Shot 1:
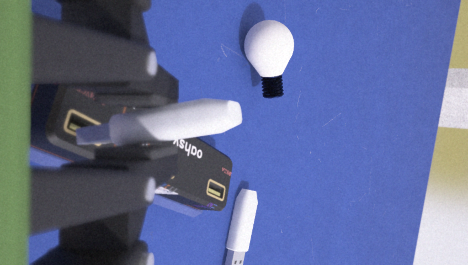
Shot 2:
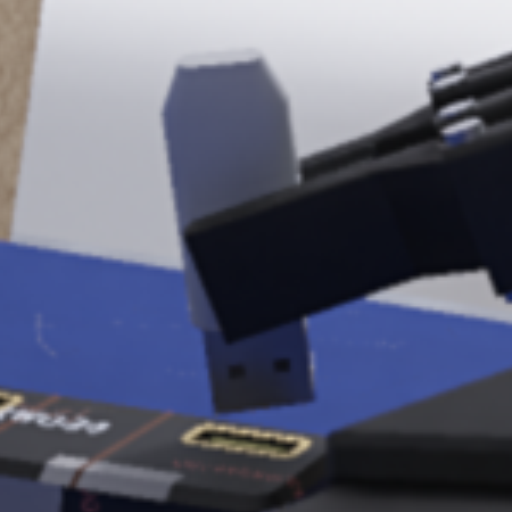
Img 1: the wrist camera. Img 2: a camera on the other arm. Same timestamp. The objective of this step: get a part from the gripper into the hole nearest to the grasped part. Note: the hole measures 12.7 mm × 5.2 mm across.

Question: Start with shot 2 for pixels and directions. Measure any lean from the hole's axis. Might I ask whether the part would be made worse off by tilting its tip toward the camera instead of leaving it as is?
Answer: No

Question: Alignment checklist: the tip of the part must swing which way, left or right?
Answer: left

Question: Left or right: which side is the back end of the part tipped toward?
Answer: Left

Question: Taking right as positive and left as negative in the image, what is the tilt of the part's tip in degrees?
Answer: 10°

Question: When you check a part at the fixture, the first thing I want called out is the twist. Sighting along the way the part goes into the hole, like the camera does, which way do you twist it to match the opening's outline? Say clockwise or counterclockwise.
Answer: clockwise

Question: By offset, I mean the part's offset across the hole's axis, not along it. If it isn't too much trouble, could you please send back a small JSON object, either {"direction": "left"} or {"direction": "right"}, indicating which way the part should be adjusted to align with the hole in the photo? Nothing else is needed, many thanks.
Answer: {"direction": "left"}

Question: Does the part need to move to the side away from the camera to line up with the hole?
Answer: No
